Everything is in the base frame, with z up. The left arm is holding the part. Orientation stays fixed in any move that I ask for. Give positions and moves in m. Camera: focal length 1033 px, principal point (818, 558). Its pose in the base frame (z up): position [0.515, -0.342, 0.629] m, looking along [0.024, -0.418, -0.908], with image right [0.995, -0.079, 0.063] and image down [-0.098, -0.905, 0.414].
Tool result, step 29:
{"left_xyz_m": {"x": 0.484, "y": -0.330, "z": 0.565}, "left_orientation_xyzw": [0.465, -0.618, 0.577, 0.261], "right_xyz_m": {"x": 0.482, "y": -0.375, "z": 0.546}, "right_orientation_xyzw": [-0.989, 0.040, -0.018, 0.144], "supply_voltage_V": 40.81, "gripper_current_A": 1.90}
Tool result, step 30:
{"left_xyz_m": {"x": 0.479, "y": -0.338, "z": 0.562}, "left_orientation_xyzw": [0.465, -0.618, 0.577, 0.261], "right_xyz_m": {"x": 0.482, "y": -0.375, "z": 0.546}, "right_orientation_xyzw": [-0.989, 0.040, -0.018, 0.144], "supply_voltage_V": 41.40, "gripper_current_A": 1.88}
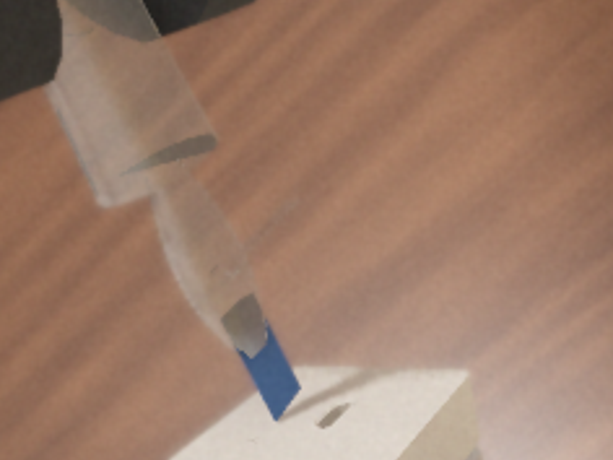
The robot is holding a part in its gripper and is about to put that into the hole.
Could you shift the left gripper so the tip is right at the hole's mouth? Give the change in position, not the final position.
{"x": 0.003, "y": -0.001, "z": 0.000}

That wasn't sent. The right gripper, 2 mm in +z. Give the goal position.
{"x": 0.482, "y": -0.375, "z": 0.548}

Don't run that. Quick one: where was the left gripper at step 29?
{"x": 0.484, "y": -0.330, "z": 0.565}
